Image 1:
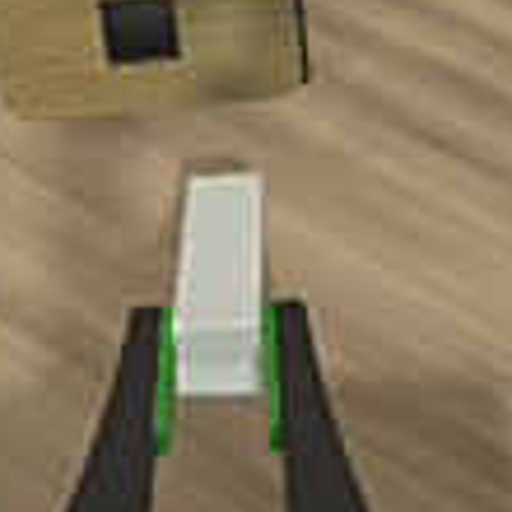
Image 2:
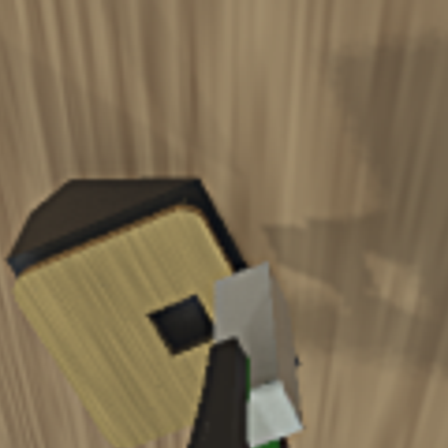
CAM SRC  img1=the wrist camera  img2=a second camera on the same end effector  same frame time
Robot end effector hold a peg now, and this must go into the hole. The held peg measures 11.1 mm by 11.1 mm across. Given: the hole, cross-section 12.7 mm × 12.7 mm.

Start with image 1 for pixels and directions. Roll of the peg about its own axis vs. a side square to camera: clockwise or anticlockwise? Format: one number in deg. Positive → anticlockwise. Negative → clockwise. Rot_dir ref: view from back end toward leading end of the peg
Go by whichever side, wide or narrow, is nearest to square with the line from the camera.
6
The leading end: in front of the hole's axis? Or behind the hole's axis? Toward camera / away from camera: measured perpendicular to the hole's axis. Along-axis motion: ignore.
behind
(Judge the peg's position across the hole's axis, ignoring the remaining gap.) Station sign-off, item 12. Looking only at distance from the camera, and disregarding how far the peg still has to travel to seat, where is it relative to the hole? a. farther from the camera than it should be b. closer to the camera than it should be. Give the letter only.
a
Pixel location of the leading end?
(227, 204)
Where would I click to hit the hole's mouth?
(139, 30)
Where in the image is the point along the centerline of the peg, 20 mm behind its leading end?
(221, 293)
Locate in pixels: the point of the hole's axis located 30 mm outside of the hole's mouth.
(123, 122)
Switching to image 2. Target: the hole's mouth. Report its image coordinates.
(184, 325)
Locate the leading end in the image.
(252, 293)
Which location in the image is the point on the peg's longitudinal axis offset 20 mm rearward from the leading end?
(256, 363)
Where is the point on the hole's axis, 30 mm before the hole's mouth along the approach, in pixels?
(170, 424)
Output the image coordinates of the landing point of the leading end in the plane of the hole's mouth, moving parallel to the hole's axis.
(253, 243)
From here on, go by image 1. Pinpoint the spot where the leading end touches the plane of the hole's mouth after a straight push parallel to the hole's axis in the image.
(227, 143)
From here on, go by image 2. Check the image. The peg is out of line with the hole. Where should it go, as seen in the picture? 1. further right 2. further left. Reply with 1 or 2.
2
